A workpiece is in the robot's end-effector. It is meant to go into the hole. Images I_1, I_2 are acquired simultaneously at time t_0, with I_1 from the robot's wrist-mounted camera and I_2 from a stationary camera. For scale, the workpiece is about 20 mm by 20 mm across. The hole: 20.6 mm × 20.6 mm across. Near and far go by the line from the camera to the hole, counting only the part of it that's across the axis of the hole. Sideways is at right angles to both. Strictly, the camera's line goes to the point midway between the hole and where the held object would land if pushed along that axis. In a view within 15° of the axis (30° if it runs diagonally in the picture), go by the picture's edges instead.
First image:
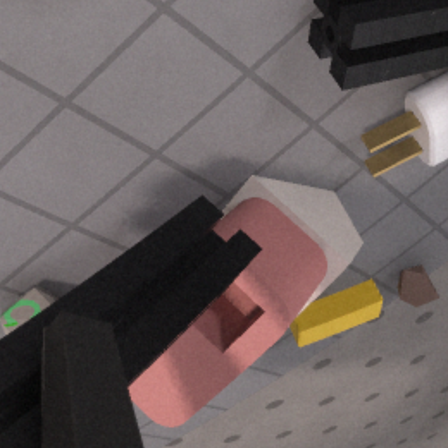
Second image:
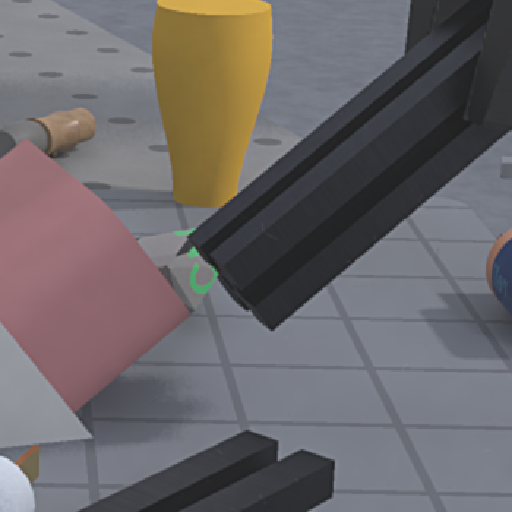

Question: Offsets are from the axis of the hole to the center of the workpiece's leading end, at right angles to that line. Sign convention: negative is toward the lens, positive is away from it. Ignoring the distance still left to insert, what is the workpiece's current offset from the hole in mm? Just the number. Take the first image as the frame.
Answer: -19.9
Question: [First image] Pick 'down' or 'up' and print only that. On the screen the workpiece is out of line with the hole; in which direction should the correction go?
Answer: down
